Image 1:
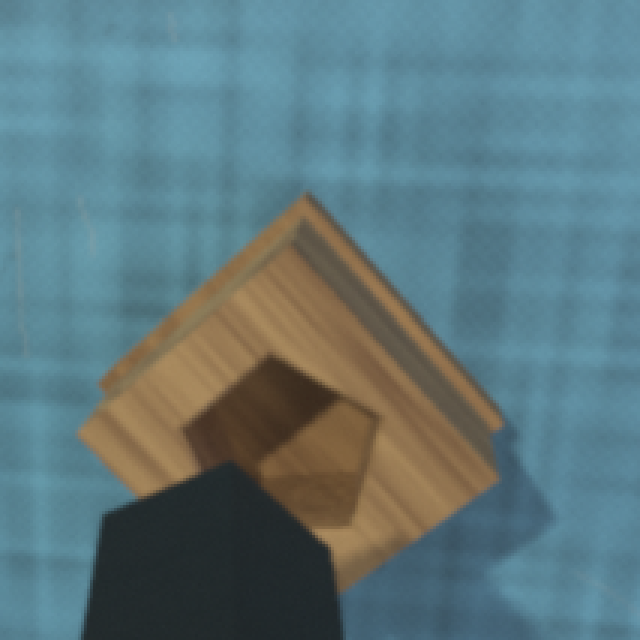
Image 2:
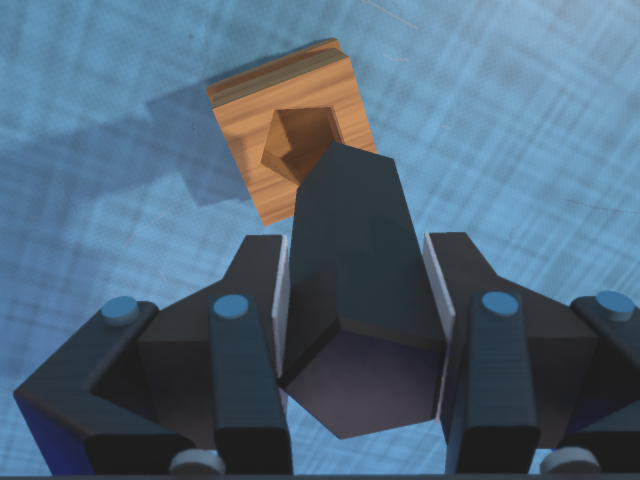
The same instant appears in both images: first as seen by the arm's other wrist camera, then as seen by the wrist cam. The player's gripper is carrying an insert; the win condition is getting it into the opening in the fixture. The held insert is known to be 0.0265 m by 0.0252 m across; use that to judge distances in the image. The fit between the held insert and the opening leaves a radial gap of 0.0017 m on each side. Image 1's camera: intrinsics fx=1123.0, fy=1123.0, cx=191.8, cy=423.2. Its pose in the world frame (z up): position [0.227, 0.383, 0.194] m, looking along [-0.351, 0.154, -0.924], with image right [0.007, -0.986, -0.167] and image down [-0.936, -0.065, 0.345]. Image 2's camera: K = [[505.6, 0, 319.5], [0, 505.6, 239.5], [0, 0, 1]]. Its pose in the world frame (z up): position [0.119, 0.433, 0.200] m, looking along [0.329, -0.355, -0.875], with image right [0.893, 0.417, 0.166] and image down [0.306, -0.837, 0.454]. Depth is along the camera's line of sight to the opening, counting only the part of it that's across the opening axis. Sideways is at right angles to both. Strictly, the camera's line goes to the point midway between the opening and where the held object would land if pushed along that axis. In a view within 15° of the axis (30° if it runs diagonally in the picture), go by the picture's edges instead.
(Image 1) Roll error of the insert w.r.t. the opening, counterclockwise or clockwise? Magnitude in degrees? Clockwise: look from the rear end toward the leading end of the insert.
clockwise, 17 degrees

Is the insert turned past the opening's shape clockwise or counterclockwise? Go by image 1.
clockwise

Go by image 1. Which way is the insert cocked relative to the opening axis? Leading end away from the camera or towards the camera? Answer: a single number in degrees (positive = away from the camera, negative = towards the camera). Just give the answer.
-5

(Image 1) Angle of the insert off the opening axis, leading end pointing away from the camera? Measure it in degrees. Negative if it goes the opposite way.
-5

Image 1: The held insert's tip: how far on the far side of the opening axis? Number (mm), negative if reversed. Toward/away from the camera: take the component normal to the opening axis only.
-3.4

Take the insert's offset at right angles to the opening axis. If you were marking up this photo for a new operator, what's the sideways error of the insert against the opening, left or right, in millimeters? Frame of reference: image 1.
Left, 5.4 mm

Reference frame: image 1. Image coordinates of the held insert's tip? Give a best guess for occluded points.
(211, 555)

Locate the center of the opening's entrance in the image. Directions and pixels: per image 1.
(282, 456)

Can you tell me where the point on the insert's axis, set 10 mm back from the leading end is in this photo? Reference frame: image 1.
(210, 608)

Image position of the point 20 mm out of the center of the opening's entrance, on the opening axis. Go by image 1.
(268, 510)

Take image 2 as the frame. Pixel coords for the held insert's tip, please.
(349, 186)

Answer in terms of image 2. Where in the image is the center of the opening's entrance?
(304, 147)

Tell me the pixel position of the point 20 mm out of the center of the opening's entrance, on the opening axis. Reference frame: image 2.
(313, 166)

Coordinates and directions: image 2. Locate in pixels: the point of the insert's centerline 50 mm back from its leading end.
(359, 306)

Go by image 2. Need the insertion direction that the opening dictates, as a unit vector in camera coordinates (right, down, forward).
[-0.17, -0.45, 0.88]

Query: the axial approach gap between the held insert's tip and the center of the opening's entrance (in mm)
43.7 mm

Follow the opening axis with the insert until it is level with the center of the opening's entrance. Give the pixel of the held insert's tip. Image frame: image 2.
(321, 140)

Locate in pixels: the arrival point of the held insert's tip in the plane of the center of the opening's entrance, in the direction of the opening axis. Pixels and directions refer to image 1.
(254, 426)

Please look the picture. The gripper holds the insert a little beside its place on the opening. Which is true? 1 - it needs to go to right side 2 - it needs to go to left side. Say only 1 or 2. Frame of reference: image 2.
2

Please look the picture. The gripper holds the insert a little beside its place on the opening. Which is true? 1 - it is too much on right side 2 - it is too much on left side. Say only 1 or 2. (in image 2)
1
